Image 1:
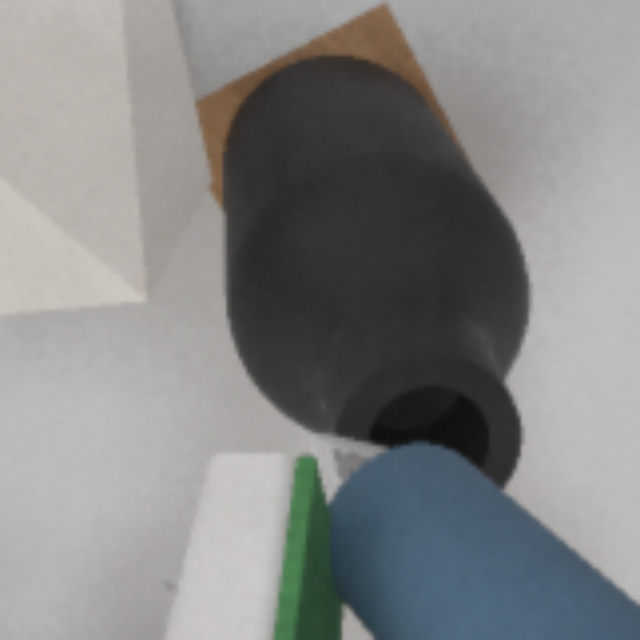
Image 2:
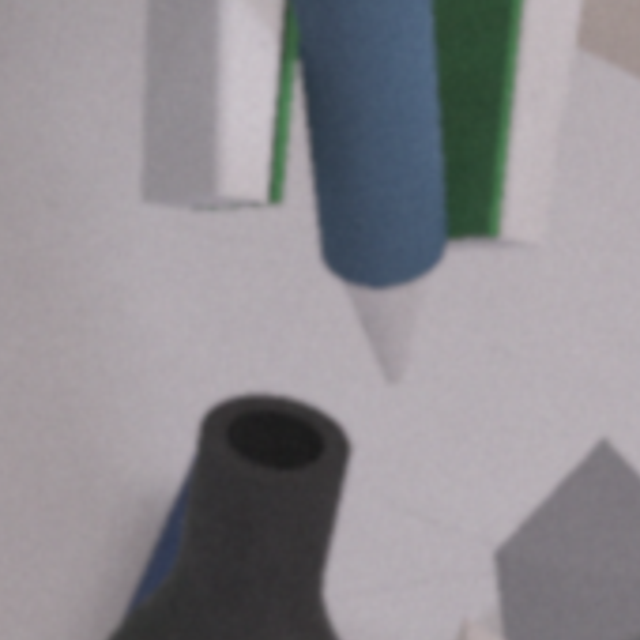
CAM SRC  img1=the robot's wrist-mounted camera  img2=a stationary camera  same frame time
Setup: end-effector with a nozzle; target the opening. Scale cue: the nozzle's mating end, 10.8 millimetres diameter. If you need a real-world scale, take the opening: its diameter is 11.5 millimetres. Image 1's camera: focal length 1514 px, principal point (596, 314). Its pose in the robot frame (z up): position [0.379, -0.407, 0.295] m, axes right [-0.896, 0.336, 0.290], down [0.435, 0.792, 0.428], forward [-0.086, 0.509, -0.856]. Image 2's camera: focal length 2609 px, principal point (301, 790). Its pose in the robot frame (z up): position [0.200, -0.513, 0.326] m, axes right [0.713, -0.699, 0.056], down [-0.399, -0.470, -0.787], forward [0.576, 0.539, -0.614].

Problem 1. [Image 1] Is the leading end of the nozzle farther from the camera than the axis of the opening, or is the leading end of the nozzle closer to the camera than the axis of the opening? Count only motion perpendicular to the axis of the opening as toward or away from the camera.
Closer
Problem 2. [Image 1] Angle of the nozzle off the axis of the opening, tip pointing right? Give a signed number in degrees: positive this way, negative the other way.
-16
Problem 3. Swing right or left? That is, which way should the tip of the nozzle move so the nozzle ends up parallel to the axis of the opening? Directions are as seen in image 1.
Right
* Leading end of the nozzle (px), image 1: (322, 445)
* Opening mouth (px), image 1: (429, 443)
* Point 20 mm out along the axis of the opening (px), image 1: (461, 539)
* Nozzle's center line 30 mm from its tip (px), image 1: (474, 598)
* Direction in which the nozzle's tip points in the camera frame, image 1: [-0.49, -0.27, 0.83]
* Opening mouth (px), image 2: (275, 439)
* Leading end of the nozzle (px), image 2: (395, 377)
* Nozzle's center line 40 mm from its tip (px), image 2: (367, 72)
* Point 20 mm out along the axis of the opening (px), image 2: (303, 291)
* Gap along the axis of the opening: 12 mm
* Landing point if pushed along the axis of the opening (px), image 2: (376, 461)
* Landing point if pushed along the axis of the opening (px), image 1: (313, 394)
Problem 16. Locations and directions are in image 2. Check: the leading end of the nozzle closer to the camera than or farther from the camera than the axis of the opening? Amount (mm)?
0 mm
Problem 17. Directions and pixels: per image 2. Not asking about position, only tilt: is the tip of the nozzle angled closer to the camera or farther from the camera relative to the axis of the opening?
Farther
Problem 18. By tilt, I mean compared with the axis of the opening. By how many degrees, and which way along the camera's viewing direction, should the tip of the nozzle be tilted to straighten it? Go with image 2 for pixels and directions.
8° toward the camera
